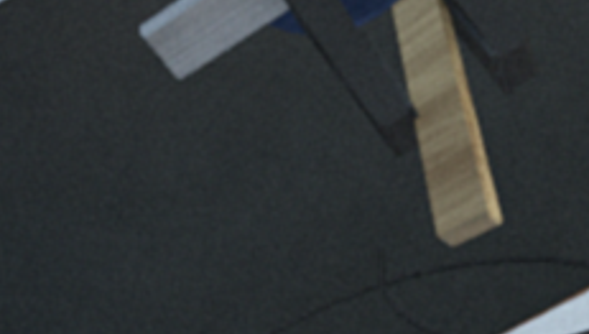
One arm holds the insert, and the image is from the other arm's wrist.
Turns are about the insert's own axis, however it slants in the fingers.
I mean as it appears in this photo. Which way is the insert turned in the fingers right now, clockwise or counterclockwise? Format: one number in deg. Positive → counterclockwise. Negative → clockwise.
+15.4
